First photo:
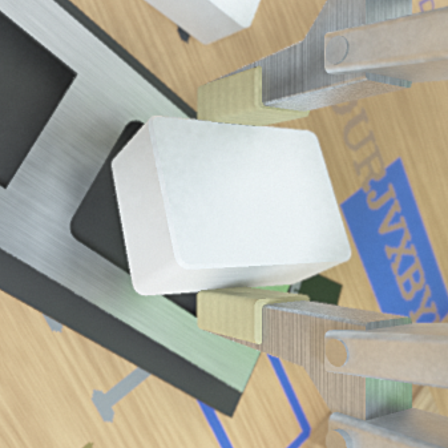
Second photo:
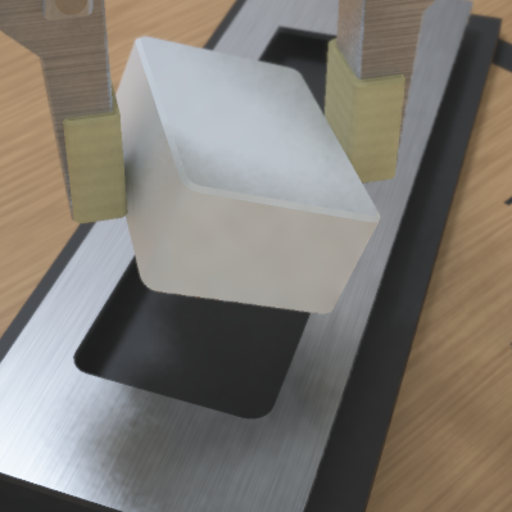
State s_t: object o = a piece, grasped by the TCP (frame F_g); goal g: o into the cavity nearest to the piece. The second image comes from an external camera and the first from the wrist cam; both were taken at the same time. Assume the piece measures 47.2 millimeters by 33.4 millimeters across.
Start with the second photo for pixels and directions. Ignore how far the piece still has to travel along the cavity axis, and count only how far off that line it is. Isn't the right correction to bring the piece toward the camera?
Yes
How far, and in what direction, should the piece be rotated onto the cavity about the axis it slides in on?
31.8 degrees clockwise
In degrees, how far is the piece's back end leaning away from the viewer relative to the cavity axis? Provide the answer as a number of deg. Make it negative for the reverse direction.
6.2
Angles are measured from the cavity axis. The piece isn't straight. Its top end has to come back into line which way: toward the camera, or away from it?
toward
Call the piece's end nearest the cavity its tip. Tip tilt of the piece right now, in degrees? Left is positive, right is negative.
+20.5°
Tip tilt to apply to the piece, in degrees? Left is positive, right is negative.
-20.5°
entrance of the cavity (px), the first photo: (170, 222)
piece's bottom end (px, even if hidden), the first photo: (208, 223)
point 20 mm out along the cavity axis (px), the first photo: (214, 222)
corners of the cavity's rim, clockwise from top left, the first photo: (132, 113), (257, 215), (205, 324), (63, 232)
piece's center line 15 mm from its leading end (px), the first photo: (243, 199)
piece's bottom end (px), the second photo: (209, 214)
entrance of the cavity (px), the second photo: (213, 295)
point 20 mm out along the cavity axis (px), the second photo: (212, 211)
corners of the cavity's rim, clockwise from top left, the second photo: (171, 194), (342, 232), (266, 424), (65, 367)
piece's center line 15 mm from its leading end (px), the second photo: (239, 144)
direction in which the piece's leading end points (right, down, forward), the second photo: [-0.33, 0.82, 0.46]
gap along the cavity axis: 1.86 cm
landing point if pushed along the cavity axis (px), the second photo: (211, 292)
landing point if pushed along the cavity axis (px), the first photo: (167, 223)
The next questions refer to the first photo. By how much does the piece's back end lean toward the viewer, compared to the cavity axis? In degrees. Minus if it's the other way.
1.9
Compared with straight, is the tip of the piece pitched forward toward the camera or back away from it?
The tip is pitched back away from the camera.
